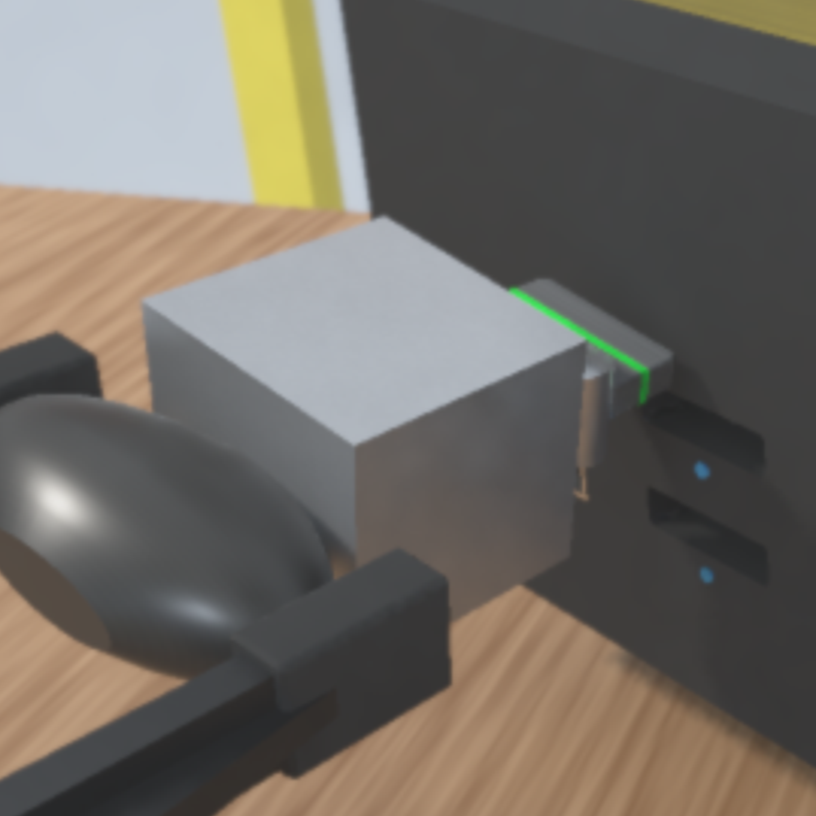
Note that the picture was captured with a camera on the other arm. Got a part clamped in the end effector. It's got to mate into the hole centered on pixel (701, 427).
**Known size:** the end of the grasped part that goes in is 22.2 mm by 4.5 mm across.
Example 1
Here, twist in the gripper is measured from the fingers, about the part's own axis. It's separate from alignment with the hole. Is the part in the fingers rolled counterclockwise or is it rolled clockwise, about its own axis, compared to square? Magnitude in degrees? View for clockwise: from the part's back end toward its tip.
4 degrees clockwise
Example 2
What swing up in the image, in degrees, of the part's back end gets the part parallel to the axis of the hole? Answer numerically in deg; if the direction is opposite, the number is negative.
+6
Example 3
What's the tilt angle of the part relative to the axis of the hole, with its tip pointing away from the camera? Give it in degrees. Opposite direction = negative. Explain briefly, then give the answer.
If it were straight, the part would be seen about 57° from end-on
It's seen about 50° from end-on
Its back end leans 57 - 50 = 7° toward the camera, so its tip points away from the camera
Final answer: +7
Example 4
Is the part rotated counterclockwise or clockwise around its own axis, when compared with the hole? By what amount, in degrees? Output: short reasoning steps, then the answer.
Across its tip, its midline runs from x=607, y=345 to x=609, y=315
Matched to the hole, that would run from x=610, y=347 to x=606, y=314
So it's rolled about 13° clockwise
Final answer: 13 degrees clockwise
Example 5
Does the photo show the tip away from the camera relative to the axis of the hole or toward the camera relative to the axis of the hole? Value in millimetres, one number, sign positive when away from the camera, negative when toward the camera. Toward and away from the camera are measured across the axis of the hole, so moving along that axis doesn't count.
+6.4
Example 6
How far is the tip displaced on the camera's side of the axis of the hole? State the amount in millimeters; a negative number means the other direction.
-6.4
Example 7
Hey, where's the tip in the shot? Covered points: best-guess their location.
x=608, y=330
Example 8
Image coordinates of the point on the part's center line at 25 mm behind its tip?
x=449, y=402
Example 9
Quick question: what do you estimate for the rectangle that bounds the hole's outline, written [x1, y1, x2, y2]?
[639, 377, 765, 480]
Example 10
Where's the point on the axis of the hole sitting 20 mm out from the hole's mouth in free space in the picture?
x=564, y=478
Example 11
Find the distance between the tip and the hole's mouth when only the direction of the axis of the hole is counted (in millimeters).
3.5
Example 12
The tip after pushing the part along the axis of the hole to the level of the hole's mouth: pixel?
x=631, y=323
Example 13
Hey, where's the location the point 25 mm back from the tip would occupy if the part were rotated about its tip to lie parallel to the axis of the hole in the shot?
x=427, y=387
